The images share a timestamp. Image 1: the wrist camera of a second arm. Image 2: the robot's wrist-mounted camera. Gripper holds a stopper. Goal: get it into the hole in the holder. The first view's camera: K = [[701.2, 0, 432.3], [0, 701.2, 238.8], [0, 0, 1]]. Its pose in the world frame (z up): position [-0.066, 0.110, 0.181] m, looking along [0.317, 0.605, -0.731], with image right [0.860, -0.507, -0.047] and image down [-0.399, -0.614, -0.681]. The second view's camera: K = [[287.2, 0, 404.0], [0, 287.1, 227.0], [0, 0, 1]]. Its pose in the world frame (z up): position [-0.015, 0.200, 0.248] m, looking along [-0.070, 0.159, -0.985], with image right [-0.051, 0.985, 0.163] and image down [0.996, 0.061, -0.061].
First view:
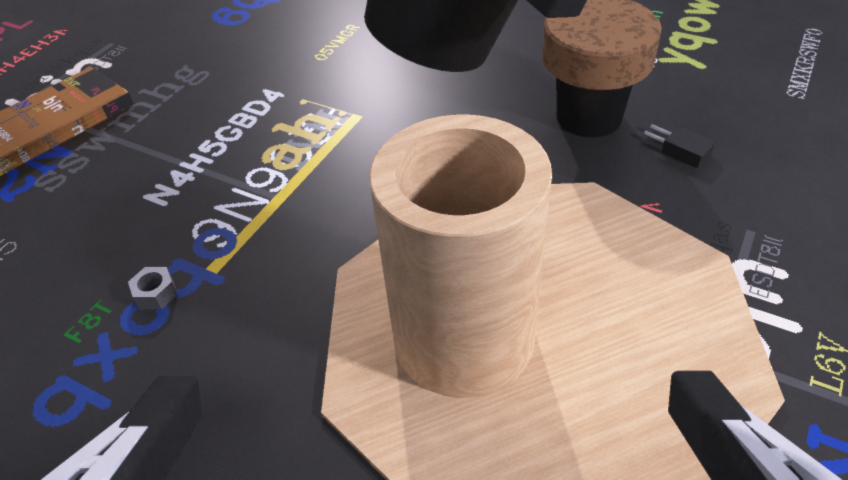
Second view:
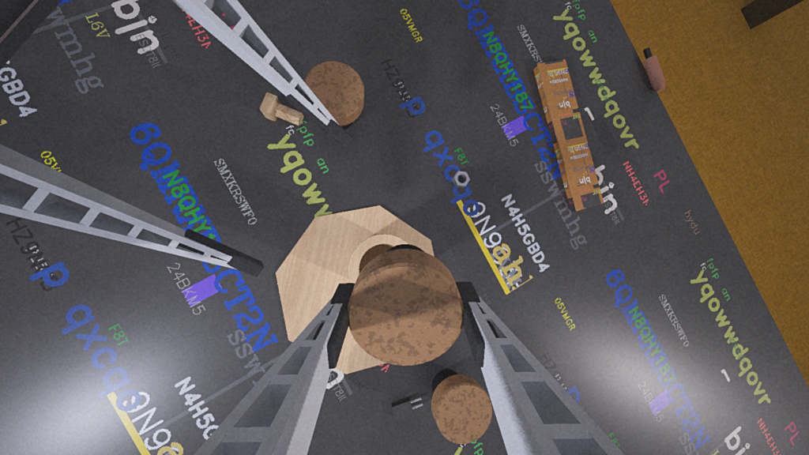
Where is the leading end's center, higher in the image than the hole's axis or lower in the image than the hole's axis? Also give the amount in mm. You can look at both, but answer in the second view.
higher, 3 mm

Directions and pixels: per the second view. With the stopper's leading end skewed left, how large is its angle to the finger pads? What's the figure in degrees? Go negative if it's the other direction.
0

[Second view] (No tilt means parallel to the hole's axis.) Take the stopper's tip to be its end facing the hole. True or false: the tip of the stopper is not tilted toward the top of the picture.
False

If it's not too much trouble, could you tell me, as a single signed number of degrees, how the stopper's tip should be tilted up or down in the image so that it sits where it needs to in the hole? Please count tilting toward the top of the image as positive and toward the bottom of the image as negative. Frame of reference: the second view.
-19°

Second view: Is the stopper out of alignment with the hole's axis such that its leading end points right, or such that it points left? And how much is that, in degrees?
right, 9 deg

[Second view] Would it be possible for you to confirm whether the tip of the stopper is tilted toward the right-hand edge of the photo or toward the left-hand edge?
It is tilted toward the right-hand edge.

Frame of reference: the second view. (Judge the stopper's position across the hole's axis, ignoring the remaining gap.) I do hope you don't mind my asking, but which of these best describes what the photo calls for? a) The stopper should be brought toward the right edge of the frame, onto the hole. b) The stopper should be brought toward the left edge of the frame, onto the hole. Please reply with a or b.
b
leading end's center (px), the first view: (426, 34)
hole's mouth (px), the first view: (459, 169)
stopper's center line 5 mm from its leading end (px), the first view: (434, 12)
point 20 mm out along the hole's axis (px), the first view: (458, 99)
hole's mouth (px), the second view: (384, 268)
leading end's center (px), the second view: (405, 268)
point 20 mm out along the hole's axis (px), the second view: (387, 271)
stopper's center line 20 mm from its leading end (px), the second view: (405, 287)
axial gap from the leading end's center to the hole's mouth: 33 mm
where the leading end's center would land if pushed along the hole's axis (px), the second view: (396, 264)
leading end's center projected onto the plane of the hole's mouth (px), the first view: (433, 157)
